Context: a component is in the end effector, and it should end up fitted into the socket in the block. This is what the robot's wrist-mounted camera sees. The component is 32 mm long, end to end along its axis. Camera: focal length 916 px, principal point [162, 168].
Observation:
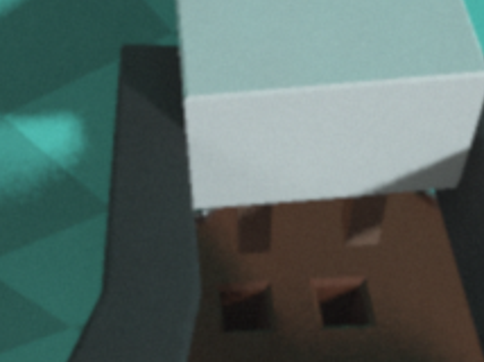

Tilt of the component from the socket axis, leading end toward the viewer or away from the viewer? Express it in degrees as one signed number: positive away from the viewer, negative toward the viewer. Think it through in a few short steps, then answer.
If it were straight, the component would be seen about 35° from end-on
It's seen about 34° from end-on
Its tail end leans 35 - 34 = 1° toward the viewer, so its leading end points away from the viewer
=> 1
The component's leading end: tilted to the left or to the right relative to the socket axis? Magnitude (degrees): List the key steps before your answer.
Leading end at [305, 235]
30 mm back along its center line: [323, 44]
If it were straight, that would be at [351, 42]
The difference has a component of 27.1 px to the left
At about 11.61 px/mm, that's 27.1 / 11.61 = 2.3 mm
Its tail end leans asin(2.3 / 30) = 4° that way, so its leading end points to the right
=> Right, 4 degrees
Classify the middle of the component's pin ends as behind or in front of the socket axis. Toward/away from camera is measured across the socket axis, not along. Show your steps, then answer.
Leading end at [305, 235], socket at [294, 305]
Gap along the axis ≈ 11.9 mm
Pushed straight in, it lands at [292, 290]
Its miss has a component of 14.4 px away from the viewer
Scale that way ≈ 7.02 px/mm
Offset = 14.4 / 7.02 = 2.1 mm
=> Behind
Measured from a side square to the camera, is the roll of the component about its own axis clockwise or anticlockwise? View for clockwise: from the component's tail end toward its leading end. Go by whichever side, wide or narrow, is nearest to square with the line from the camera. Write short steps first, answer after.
Across its leading end, its midline runs from [236, 241] to [374, 230]
Square to the camera, that would run from [236, 228] to [376, 243]
So it's rolled about 13° anticlockwise
=> Anticlockwise
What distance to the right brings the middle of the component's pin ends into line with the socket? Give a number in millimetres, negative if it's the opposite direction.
0.6
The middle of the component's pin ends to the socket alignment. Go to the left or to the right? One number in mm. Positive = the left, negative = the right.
-0.6
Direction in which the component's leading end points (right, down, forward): [0.07, 0.61, 0.79]
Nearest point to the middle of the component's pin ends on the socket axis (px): [307, 251]
